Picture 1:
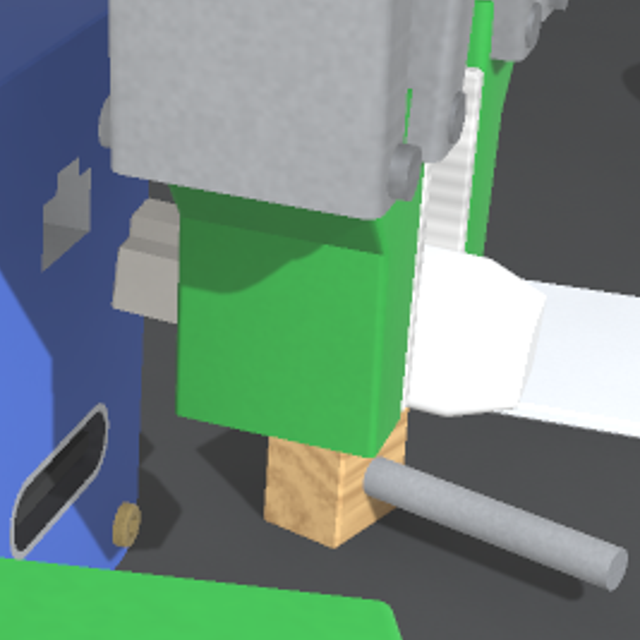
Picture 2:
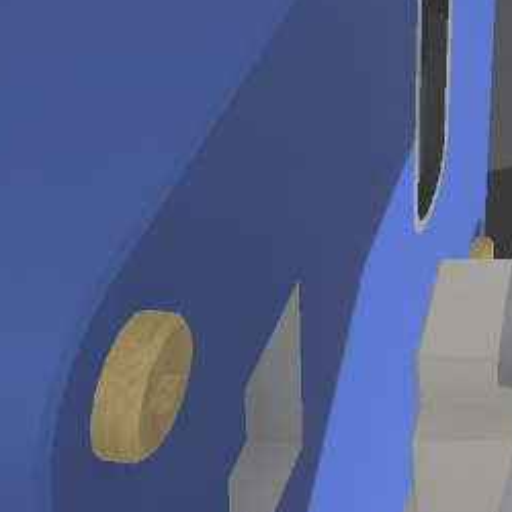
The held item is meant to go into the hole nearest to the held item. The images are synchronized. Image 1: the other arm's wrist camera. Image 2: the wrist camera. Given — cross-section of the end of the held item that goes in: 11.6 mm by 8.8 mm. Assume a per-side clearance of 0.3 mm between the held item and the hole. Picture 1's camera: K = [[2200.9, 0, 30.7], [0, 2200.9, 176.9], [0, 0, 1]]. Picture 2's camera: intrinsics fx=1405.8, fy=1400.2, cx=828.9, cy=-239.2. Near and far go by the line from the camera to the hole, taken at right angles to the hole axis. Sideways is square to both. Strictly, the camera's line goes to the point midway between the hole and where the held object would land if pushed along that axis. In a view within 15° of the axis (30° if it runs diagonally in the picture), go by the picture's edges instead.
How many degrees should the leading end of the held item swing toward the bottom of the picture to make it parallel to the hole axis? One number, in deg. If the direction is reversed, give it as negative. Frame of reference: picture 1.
3
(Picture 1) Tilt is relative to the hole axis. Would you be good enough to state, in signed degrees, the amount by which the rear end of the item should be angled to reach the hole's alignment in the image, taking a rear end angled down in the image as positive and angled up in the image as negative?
-3°
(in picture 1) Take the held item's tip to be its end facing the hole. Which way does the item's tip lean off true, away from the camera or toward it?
Toward
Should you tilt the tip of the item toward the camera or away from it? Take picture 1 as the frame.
away
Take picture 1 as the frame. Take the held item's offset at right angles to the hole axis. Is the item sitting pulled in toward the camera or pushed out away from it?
Pushed out away from the camera, 1.3 mm.
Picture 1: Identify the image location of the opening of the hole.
(67, 218)
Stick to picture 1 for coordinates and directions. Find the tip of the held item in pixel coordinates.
(132, 256)
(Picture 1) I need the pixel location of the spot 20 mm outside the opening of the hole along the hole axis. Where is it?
(255, 252)
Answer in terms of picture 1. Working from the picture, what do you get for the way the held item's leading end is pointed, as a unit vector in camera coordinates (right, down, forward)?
[-0.93, -0.22, 0.29]
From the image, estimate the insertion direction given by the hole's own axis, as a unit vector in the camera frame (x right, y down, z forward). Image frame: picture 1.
[-0.91, -0.16, 0.38]
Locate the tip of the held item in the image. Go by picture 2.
(430, 387)
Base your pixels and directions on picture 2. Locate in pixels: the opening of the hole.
(275, 420)
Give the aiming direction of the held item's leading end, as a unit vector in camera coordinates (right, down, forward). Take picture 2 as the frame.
[-1.00, -0.04, -0.09]
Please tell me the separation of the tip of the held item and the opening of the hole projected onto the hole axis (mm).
7.1
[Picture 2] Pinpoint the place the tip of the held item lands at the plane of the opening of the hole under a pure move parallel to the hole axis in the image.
(295, 373)
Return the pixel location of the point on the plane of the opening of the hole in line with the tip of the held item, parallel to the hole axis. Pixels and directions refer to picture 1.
(67, 244)
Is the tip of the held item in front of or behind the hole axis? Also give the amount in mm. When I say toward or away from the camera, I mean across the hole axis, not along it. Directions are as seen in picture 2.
1.7 mm behind
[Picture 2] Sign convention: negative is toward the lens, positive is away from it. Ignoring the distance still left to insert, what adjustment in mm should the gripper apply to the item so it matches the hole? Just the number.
-1.7
